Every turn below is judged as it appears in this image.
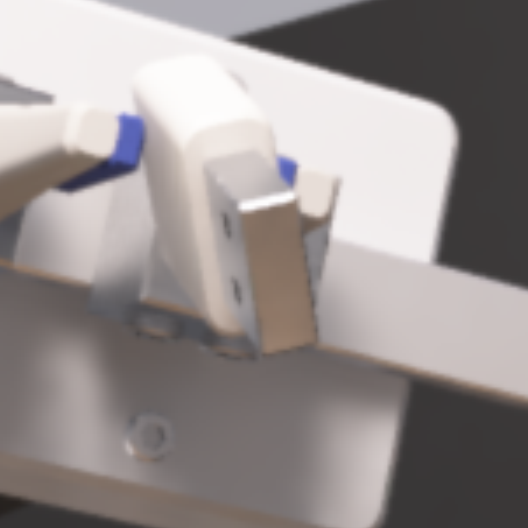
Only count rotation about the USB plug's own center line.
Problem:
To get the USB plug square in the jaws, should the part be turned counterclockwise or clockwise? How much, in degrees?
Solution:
29° clockwise
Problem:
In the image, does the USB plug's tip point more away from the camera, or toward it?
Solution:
Toward
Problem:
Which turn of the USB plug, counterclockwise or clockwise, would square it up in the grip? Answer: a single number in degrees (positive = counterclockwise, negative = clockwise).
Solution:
-29
